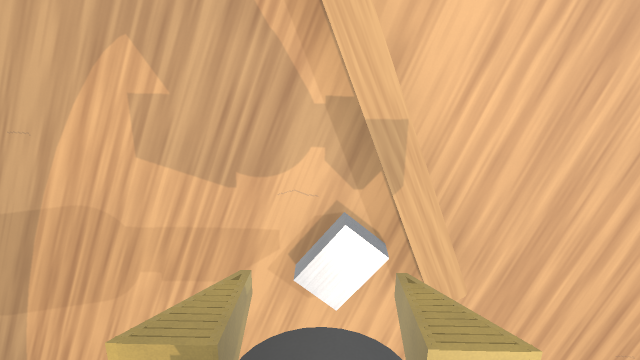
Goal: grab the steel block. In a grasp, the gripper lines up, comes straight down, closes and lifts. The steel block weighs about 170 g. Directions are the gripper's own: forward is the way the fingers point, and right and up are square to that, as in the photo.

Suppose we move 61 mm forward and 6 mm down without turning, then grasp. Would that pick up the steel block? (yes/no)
no
